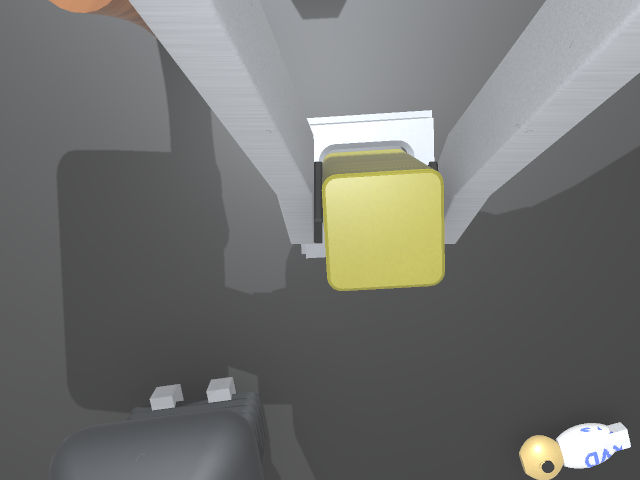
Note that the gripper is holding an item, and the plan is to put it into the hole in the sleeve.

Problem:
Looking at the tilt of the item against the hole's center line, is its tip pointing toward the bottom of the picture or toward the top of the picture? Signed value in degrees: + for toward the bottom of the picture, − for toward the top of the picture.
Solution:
0
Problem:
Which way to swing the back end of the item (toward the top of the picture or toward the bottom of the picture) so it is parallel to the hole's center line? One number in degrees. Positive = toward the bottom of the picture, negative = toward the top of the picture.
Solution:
0
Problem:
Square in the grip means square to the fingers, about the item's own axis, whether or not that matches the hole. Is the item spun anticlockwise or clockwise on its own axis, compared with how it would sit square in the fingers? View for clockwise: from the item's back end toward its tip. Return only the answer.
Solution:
Anticlockwise
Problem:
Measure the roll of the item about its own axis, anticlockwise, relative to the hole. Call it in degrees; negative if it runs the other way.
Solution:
0
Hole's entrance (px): (367, 190)
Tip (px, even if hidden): (366, 192)
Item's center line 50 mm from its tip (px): (381, 225)
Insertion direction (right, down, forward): [0.01, -0.23, 0.97]
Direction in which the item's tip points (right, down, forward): [0.01, -0.23, 0.97]
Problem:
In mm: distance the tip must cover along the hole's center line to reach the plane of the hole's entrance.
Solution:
Can't tell exactly from nearly end-on: probably 0 to 10 mm. A look from the side would help.
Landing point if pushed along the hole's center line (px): (364, 189)
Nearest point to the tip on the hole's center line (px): (369, 193)
